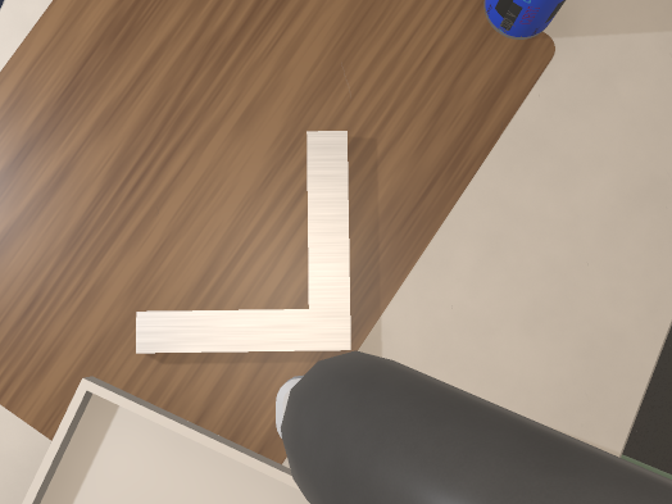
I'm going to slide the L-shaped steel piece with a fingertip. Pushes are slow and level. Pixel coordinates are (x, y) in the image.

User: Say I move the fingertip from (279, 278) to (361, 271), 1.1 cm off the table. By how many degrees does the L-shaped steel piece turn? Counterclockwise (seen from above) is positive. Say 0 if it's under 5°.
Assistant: 0
